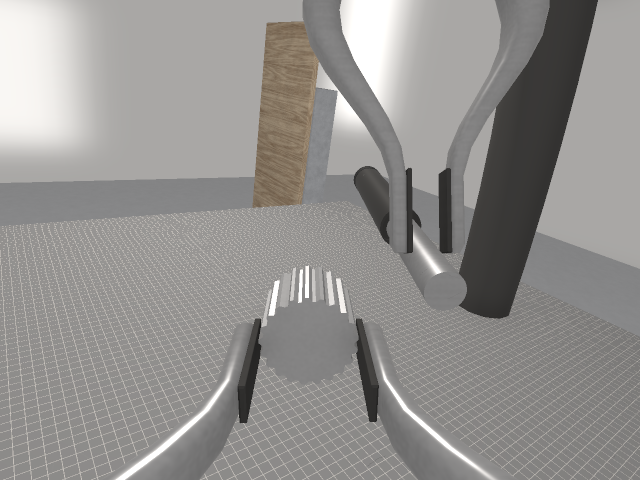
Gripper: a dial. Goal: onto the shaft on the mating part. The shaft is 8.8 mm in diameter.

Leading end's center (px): (308, 304)
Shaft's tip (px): (445, 291)
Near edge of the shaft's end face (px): (440, 272)
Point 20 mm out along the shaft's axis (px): (484, 347)
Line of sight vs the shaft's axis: 31.3°
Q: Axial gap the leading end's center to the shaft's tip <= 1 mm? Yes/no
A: Yes
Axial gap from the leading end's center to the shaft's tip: 0 mm
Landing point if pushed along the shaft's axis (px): (308, 304)
